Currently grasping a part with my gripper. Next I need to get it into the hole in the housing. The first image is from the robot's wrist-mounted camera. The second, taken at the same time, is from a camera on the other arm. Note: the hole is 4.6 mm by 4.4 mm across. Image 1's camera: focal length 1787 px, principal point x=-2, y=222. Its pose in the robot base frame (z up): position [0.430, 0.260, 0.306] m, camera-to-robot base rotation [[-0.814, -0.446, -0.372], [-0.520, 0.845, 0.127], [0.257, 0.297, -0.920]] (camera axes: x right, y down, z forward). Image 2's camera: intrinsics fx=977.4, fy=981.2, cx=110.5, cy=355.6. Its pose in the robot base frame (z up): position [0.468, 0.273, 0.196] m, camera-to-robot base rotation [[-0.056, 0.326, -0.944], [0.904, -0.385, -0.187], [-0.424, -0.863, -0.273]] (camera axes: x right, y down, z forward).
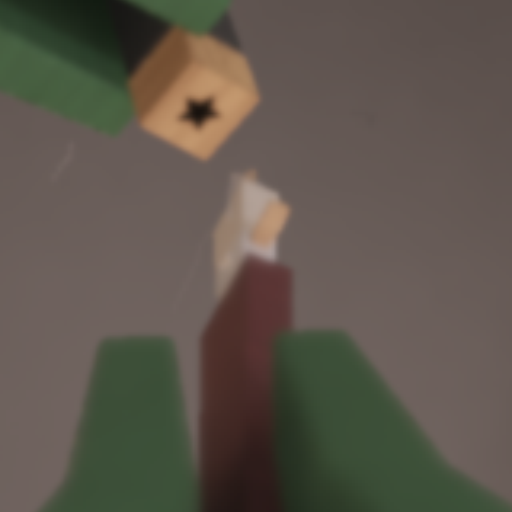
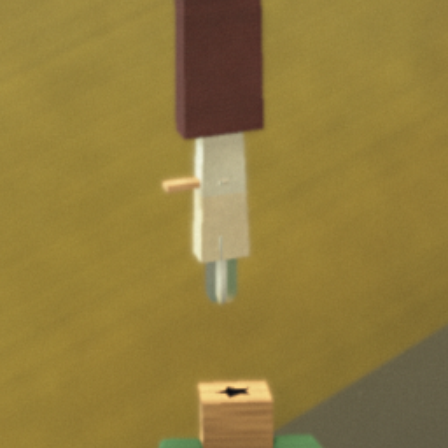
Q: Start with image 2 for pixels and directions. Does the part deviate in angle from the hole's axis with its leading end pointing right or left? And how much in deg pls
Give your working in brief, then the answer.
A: Leading end at x=221, y=300
30 mm back along its center line: x=218, y=45
If it were straight, that would be at x=216, y=37
The difference has a component of 2.1 px right
At about 9.28 px/mm, that's 2.1 / 9.28 = 0.2 mm
Its rear end leans asin(0.2 / 30) = 0° that way
Answer: 0°

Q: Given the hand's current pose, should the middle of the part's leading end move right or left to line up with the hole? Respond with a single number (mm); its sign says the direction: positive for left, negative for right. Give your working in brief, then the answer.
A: Leading end at x=221, y=300, hole at x=234, y=391
Gap along the axis ≈ 11.0 mm
Pushed straight in, it lands at x=223, y=387
Its miss has a component of 11.0 px left
Scale that way ≈ 8.22 px/mm
Offset = 11.0 / 8.22 = 1.3 mm
Answer: -1.3

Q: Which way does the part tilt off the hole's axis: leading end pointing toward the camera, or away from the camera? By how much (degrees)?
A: away, 15°

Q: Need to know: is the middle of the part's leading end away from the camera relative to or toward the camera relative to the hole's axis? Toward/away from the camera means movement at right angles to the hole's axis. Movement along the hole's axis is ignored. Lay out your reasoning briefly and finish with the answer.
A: Image 2: leading end at x=221, y=300, hole at x=234, y=391
Image 1: leading end at x=245, y=181, hole at x=199, y=112
Let g be the gap along the axis, d the offset away from image 2's camera, and s the offset to the right in image 2
s ≈ -1.3 mm
In image 2 it looks 11.0 mm out along the axis: 0.95 g + 0.31 d = 11.0
In image 1 it looks 2.1 mm across the axis (right is positive): 0.55 d - 0.83 s = 2.1
Solving: g = 11.0 mm, d = 1.9 mm
Answer: away

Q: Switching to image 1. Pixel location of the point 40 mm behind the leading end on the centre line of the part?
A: x=244, y=445

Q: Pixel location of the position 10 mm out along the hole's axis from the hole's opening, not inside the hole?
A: x=219, y=175

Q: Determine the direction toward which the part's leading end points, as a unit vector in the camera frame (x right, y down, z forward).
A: [0.12, -0.48, 0.87]

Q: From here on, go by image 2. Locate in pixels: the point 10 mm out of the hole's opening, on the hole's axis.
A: x=233, y=311

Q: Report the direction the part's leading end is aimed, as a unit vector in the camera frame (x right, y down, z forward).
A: [0.07, 0.86, 0.51]

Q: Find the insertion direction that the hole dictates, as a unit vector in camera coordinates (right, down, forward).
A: [0.05, 0.96, 0.27]

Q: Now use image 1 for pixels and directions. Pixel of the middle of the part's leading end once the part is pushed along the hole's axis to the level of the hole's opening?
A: x=222, y=111

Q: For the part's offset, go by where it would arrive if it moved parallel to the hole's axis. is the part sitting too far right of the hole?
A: yes

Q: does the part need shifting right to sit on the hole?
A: no

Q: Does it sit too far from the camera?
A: Yes.

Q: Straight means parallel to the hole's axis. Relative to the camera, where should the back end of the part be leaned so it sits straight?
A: Away from the camera
